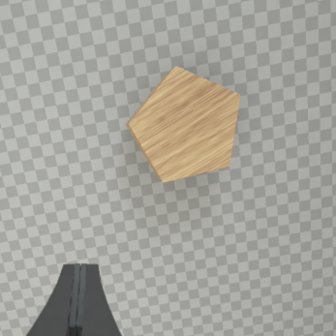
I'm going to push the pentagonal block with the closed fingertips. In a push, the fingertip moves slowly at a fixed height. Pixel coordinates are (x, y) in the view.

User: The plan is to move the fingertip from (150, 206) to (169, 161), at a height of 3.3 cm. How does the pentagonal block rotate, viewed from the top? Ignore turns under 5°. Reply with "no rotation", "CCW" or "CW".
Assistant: no rotation
